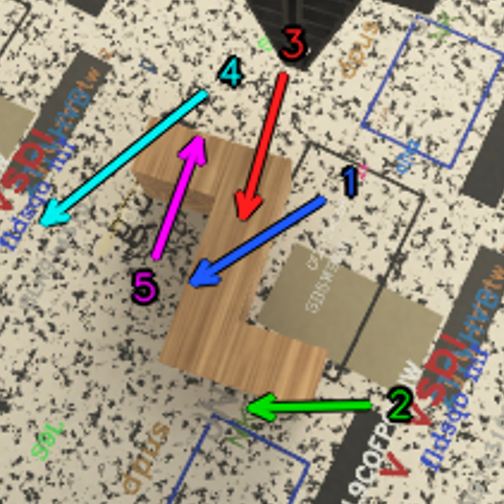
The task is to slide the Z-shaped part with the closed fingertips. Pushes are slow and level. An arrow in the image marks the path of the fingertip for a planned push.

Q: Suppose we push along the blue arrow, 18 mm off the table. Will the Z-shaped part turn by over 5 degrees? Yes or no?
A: Yes
